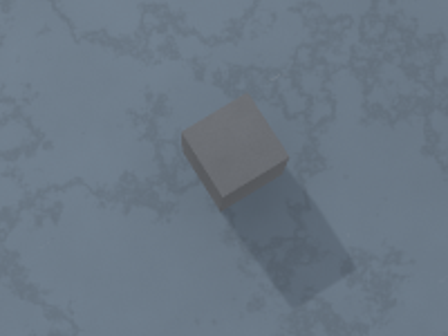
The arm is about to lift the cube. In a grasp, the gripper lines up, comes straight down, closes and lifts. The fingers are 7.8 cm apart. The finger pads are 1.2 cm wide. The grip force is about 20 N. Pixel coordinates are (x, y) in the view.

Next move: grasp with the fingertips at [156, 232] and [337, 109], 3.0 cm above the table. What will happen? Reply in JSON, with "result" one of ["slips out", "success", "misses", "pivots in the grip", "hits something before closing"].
{"result": "misses"}
